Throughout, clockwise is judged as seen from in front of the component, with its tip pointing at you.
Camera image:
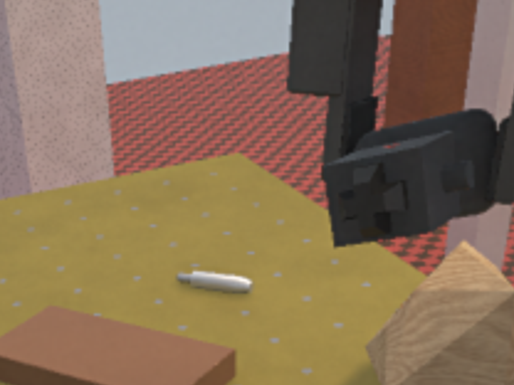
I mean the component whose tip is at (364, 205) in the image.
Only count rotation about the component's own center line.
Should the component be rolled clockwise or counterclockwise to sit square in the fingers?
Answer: Clockwise

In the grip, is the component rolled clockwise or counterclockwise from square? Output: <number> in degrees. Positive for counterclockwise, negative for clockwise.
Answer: 16
